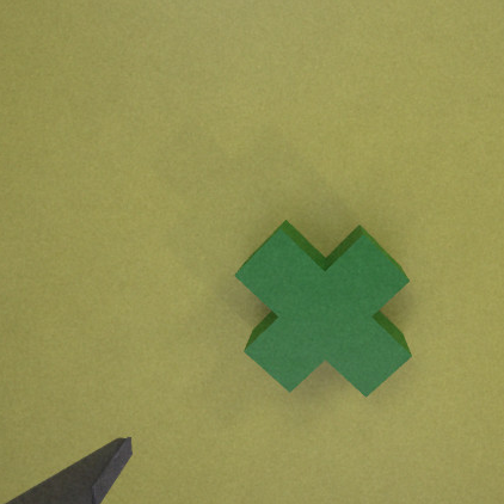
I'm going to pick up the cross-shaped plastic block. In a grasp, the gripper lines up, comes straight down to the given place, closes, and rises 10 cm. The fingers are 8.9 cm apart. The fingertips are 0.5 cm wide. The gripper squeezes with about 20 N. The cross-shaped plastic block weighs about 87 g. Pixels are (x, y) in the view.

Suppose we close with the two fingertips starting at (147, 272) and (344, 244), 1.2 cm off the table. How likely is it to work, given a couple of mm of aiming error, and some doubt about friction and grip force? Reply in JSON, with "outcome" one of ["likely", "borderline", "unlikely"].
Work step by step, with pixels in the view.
Way in: a finger hits the cross-shaped plastic block at (346, 256).
Answer: {"outcome": "unlikely"}
